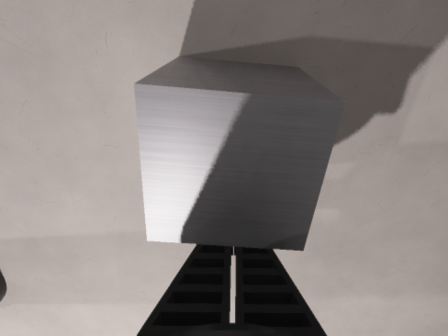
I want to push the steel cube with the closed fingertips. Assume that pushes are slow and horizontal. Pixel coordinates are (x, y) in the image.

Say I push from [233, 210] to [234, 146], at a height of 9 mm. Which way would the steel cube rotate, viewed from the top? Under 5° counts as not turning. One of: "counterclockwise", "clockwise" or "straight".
straight
